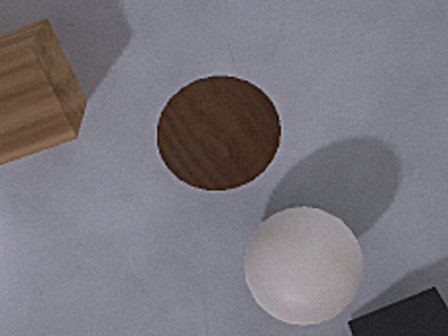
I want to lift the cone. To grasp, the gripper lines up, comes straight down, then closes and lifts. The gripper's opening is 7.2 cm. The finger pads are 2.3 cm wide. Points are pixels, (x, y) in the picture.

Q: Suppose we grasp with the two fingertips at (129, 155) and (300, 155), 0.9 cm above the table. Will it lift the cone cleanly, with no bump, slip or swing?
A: No.
